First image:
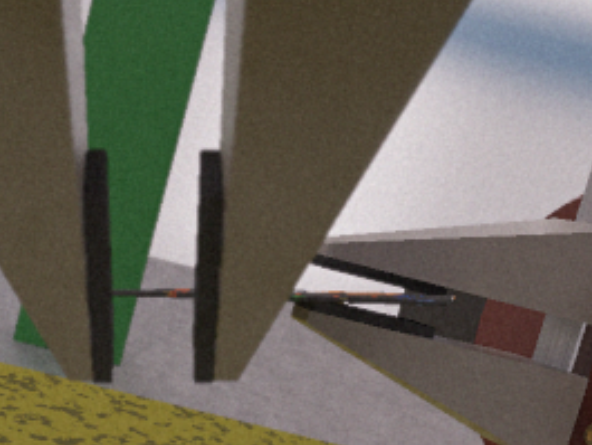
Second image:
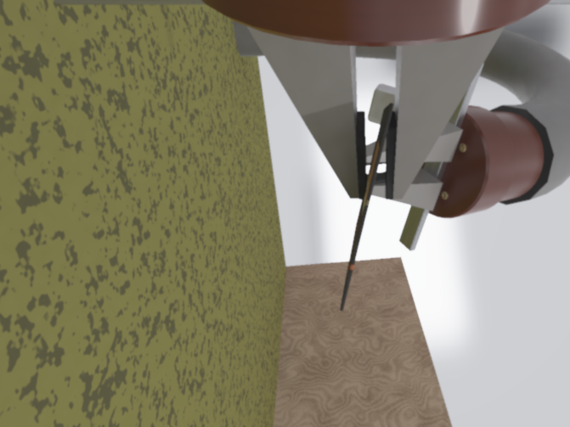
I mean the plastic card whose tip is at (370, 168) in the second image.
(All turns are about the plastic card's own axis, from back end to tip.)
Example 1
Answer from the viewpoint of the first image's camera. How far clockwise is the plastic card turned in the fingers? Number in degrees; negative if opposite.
-14

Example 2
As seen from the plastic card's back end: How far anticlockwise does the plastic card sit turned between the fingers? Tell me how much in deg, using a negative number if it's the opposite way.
-14

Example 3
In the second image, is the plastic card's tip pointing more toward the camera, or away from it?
away

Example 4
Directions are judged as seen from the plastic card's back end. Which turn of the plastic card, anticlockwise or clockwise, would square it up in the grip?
anticlockwise

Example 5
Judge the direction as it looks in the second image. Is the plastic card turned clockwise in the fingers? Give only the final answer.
yes
